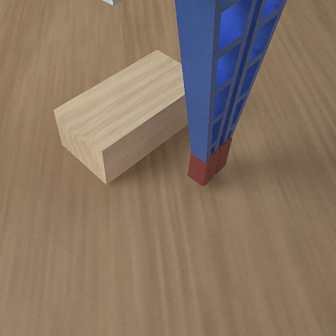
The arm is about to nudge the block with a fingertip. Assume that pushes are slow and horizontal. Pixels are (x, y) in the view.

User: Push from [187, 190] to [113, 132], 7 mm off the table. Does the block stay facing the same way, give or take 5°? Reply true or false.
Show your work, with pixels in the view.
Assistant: In the view, it goes mostly left.
The center of mass is at [133, 112]. Projected to the push's height, it's at [134, 119].
The push's line passes below the center of mass.
Pushing left, below the center of mass, turns it clockwise.
Answer: false
